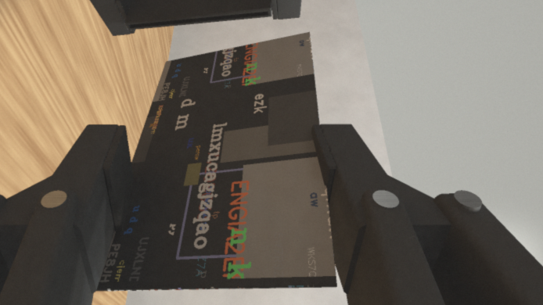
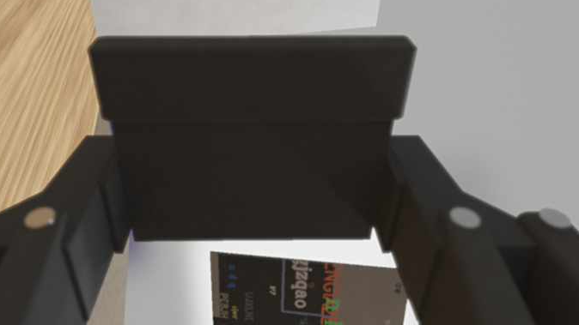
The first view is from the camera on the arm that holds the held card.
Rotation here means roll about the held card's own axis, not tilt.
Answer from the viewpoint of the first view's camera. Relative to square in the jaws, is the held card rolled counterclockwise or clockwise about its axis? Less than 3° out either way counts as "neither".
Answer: counterclockwise

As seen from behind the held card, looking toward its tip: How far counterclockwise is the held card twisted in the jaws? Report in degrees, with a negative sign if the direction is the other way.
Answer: 18

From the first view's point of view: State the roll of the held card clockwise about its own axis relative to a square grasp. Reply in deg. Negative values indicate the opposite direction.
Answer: -18
